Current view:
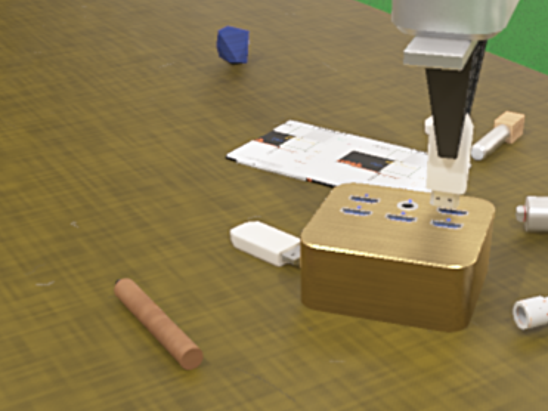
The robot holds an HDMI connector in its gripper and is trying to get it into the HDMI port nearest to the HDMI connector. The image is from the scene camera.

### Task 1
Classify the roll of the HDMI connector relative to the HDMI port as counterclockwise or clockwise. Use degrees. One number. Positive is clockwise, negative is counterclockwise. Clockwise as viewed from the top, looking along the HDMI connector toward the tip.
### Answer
0
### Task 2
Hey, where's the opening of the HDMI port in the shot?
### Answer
(452, 211)
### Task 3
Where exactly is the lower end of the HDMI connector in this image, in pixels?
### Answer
(443, 205)
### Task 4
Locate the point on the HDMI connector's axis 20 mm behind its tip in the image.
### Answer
(447, 168)
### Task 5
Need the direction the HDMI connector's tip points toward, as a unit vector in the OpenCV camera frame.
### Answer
[-0.03, 0.84, 0.54]
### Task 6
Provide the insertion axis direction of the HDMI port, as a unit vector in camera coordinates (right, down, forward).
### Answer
[-0.01, 0.83, 0.56]
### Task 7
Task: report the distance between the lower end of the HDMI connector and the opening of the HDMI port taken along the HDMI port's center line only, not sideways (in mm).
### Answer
2.7 mm
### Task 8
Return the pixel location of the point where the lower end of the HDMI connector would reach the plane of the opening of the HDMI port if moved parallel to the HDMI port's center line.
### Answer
(443, 210)
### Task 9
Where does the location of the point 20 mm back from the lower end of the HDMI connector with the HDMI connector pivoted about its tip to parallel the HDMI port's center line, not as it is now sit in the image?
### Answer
(446, 168)
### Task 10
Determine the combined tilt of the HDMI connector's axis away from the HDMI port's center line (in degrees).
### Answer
2 deg
